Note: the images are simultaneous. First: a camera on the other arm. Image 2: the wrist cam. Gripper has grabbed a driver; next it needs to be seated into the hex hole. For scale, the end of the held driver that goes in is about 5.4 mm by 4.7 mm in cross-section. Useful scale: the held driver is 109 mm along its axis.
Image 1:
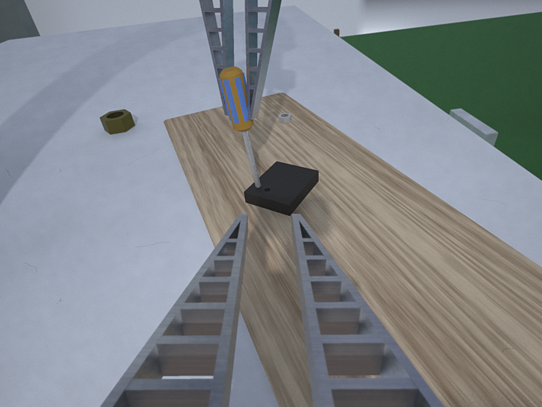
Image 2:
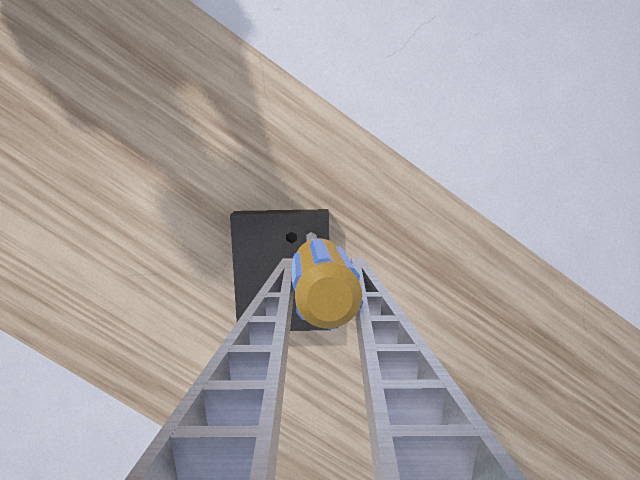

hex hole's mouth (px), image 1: [267, 189]
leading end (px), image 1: [258, 186]
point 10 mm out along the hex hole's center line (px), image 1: [266, 180]
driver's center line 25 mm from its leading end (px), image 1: [252, 164]
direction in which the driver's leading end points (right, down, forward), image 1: [0.18, 0.78, 0.60]
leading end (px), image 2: [311, 237]
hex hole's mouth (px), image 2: [291, 237]
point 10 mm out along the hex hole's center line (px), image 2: [290, 242]
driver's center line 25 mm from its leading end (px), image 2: [313, 245]
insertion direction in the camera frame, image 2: [0.00, -0.21, 0.98]
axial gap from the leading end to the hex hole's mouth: 1.2 mm
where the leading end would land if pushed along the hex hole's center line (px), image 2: [311, 236]
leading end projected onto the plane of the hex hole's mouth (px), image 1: [258, 187]
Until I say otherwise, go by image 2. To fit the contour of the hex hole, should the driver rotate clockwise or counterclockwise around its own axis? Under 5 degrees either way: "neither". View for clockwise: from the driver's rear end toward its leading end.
neither
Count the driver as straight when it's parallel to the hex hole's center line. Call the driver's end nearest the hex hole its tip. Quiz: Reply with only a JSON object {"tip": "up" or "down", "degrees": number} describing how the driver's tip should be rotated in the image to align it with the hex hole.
{"tip": "up", "degrees": 3}
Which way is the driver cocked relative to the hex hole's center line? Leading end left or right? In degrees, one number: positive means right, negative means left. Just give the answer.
-4
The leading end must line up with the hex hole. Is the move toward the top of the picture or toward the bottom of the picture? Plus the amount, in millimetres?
0.5 mm down
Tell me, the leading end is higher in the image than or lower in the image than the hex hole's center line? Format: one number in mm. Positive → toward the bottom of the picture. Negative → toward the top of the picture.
-0.5
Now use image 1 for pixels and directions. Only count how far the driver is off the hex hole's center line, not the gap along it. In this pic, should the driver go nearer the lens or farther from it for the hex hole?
Nearer
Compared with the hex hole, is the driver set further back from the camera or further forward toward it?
Further back
